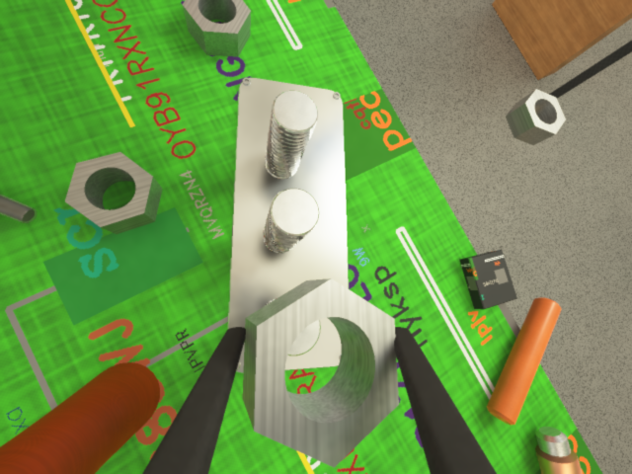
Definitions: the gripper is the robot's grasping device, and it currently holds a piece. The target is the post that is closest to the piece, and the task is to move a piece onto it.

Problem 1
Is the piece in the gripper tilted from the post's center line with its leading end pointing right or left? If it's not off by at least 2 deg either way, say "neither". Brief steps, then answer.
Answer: Leading end at [306, 351]
20 mm back along its center line: [332, 367]
If it were straight, that would be at [322, 367]
The difference has a component of 10.2 px right
At about 3.85 px/mm, that's 10.2 / 3.85 = 2.6 mm
Its rear end leans asin(2.6 / 20) = 7° that way, so its leading end points left
Answer: left
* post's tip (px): [295, 328]
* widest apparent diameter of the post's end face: 53 px
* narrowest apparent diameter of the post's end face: 49 px
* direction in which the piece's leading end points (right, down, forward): [-0.36, 0.17, 0.92]
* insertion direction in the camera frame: [-0.23, 0.18, 0.95]
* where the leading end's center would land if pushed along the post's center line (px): [290, 336]
